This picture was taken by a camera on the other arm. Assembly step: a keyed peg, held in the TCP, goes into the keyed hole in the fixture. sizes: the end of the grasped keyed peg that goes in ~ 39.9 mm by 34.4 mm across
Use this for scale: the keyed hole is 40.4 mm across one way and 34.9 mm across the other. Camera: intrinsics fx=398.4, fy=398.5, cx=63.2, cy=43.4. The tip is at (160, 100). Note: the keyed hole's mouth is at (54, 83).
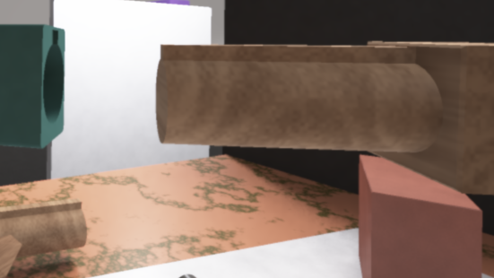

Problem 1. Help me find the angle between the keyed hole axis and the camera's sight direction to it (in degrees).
75
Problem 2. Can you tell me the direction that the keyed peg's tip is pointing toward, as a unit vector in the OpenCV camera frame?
[-1.00, -0.01, 0.10]
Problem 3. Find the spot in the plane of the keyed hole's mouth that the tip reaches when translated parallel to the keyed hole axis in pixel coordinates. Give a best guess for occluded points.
(54, 95)
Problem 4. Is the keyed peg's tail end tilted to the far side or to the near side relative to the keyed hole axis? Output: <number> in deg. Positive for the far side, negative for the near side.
+8
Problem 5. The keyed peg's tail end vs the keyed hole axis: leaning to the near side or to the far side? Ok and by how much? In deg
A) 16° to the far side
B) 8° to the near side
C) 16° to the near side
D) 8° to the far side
D
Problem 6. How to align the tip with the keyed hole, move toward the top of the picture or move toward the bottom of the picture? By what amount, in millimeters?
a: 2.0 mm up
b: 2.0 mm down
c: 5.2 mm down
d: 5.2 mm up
d
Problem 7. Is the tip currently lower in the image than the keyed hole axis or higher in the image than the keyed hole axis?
lower
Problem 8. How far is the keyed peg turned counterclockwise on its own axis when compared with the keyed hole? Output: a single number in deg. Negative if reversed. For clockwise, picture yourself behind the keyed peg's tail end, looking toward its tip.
+2
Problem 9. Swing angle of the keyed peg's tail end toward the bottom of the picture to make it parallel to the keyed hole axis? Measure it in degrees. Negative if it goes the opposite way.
+1
